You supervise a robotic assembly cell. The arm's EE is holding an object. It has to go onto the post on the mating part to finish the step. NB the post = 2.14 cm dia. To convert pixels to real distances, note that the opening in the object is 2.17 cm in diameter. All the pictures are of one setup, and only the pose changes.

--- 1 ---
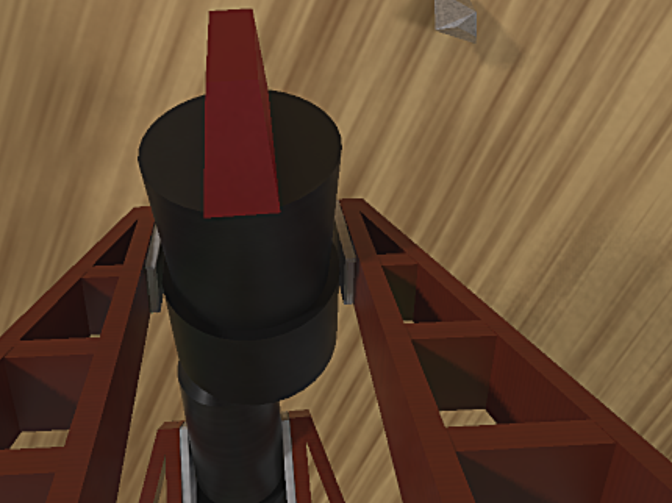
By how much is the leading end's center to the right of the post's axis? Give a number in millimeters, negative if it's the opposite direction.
6.8

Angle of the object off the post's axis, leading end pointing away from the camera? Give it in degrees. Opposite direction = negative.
8

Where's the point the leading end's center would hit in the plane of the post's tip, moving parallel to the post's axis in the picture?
[258, 354]

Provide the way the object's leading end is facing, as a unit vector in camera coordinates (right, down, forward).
[0.04, 0.80, 0.60]

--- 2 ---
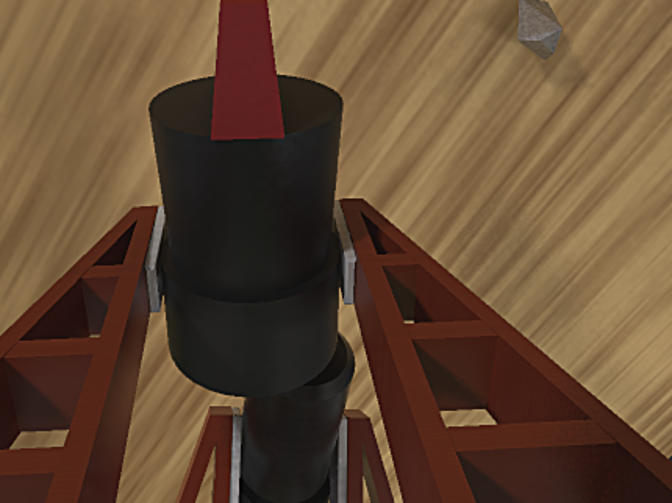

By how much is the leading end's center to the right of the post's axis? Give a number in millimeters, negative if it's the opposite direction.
-10.6

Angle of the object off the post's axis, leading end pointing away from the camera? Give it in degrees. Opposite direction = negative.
-7

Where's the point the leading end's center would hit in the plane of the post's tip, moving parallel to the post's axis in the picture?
[251, 344]

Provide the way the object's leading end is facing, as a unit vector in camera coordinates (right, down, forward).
[0.01, 0.92, 0.38]

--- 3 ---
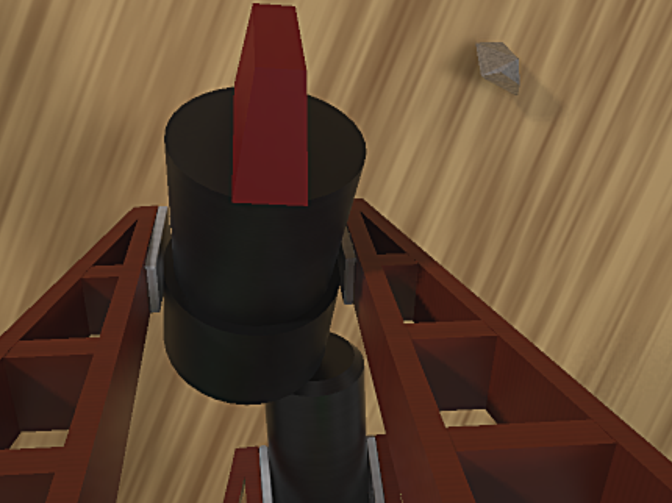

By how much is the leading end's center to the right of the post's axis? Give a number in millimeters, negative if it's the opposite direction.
-13.4

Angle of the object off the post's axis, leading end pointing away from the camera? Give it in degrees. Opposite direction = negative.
19

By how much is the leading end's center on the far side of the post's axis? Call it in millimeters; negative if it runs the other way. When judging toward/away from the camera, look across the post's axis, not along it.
0.6

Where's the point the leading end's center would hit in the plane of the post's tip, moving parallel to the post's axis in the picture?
[247, 357]

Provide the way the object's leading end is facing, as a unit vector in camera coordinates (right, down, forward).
[-0.09, 0.82, 0.57]

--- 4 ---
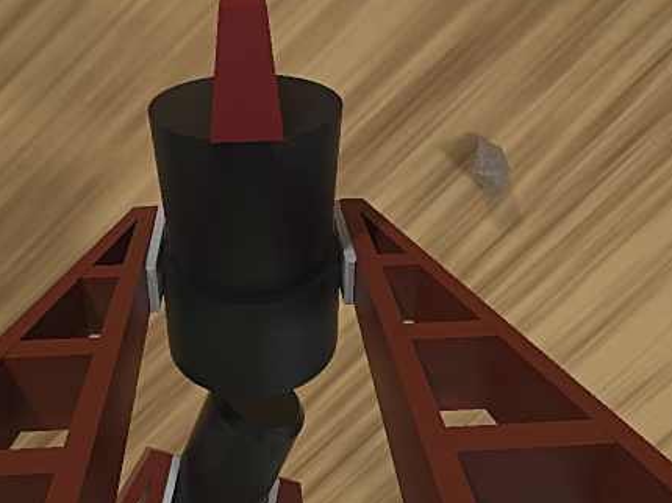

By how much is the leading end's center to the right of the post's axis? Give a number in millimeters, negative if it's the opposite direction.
-6.6

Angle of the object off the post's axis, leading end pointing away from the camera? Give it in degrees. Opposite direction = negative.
10

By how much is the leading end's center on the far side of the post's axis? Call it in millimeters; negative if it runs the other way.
-5.6

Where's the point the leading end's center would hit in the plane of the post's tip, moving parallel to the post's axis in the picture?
[225, 396]

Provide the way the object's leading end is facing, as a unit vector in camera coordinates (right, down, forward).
[0.02, 0.92, 0.39]

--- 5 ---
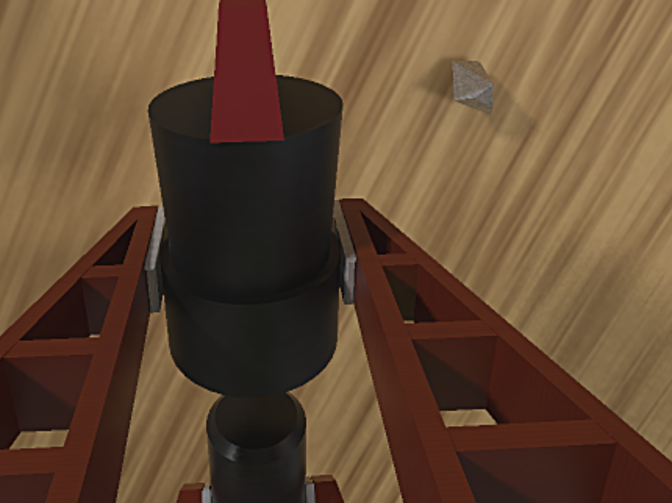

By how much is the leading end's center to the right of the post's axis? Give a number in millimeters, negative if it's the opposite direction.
0.0

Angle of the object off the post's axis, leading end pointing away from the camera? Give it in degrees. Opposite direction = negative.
0

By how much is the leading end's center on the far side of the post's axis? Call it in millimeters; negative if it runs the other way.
0.0

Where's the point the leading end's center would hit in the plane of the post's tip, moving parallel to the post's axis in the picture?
[256, 414]

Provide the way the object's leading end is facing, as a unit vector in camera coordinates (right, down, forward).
[0.02, 0.92, 0.39]

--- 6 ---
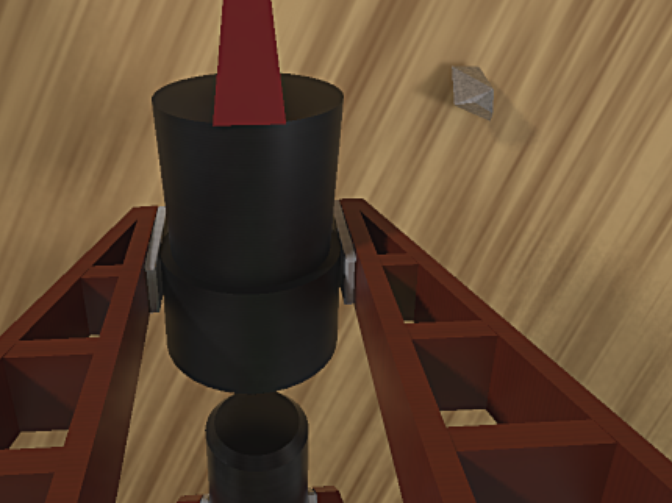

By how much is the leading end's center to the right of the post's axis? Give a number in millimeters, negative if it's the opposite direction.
-0.5

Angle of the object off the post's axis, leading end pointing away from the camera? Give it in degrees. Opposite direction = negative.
-2

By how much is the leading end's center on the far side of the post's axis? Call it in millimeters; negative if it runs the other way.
2.0

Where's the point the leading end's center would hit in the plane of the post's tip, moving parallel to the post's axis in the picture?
[254, 412]

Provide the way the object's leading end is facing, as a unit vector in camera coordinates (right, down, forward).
[0.01, 0.94, 0.33]

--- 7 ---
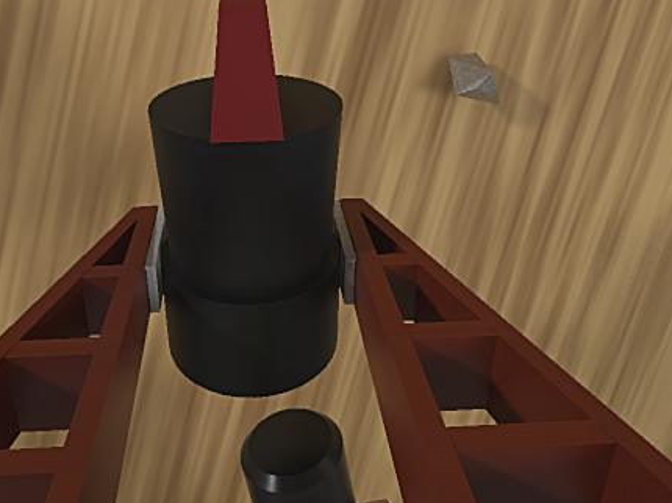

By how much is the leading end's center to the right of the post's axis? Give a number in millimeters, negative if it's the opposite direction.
-2.0

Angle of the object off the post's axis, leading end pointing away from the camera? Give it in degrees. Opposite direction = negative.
6

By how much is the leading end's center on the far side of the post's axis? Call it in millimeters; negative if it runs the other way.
4.5

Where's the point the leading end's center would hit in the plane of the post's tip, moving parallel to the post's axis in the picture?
[276, 426]

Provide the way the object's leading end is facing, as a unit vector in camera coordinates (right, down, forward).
[0.02, 0.92, 0.39]

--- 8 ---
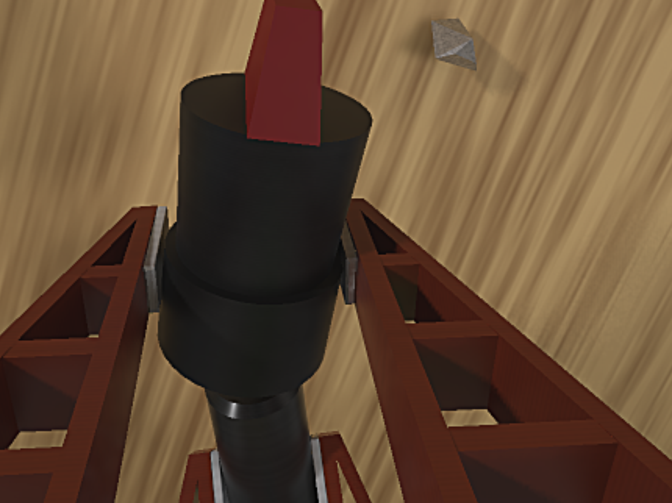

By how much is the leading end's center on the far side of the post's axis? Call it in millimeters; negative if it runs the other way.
-6.2

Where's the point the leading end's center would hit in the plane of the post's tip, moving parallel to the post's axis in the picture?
[253, 394]

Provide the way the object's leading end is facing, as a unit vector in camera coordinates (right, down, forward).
[-0.14, 0.92, 0.38]
